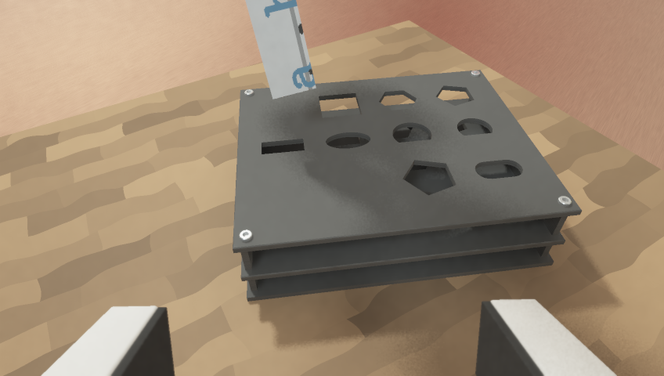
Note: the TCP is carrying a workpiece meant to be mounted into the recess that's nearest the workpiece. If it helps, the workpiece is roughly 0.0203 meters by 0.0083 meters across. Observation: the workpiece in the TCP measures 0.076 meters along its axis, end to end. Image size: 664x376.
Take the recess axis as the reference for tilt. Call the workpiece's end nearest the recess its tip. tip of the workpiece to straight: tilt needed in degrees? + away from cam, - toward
+17°
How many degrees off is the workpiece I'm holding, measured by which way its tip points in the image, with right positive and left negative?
8°
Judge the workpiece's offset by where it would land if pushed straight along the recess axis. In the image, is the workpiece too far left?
No
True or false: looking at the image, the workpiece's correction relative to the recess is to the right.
False
